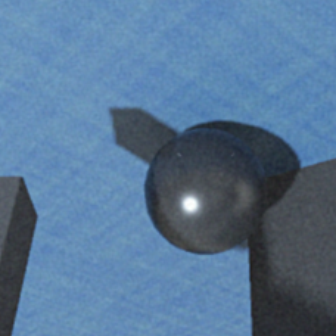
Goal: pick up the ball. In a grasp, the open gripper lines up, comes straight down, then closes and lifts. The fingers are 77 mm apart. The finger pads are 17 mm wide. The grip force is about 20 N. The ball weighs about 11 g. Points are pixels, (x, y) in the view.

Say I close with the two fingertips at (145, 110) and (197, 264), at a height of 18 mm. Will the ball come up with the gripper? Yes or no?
Yes
